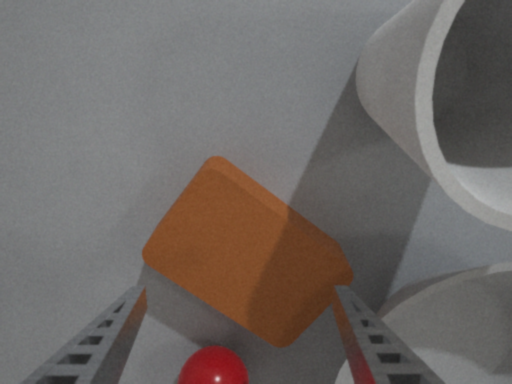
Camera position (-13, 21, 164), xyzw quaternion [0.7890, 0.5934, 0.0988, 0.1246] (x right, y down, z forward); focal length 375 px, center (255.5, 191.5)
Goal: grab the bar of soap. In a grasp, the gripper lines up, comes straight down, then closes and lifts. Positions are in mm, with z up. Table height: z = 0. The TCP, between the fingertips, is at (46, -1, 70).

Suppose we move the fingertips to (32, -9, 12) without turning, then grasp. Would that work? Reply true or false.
false

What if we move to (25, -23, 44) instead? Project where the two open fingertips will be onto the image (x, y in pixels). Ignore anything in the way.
(82, 217) and (239, 217)

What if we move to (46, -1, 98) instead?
(111, 371) and (358, 370)

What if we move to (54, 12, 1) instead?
(218, 218) and (333, 218)
